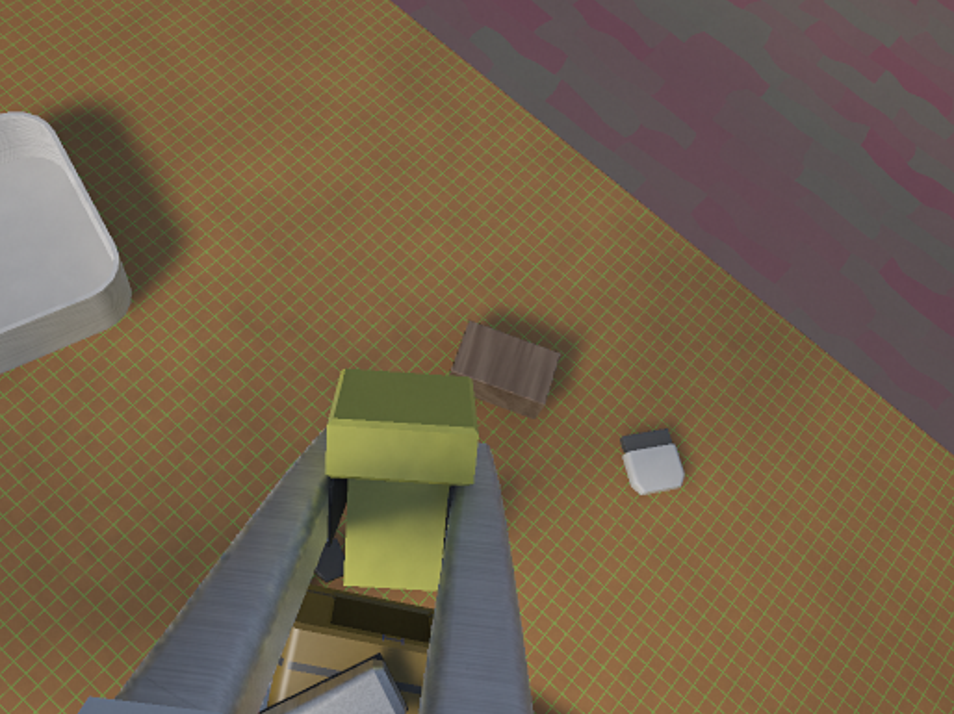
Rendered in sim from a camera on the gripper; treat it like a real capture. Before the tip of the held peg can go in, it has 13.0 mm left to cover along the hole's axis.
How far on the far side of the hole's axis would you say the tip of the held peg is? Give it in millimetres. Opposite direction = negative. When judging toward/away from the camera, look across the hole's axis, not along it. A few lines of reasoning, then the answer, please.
Leading end at (394, 561), hole at (382, 616)
Gap along the axis ≈ 13.0 mm
Pushed straight in, it lands at (381, 618)
Its miss has a component of 2.1 px towards the camera
Scale that way ≈ 1.36 px/mm
Offset = 2.1 / 1.36 = 1.5 mm
So: -1.5
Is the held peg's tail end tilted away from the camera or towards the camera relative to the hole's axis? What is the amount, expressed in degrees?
Towards, 20°
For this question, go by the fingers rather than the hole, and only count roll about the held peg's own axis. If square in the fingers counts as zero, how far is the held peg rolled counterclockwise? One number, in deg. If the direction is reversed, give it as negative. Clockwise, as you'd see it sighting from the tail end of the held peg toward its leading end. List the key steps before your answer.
Across its leading end, its midline runs from (347, 558) to (440, 564)
Square in the fingers, that would run from (348, 556) to (440, 566)
So it's rolled about 6° counterclockwise
So: +6
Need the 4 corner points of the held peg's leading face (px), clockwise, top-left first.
(351, 534), (440, 539), (441, 591), (343, 585)
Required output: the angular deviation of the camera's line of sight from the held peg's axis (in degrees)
57°
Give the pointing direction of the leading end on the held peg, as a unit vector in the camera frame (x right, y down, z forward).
[-0.08, 0.92, 0.40]
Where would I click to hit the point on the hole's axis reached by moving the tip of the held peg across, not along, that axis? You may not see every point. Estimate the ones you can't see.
(395, 560)
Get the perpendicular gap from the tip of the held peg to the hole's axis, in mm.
1.6 mm
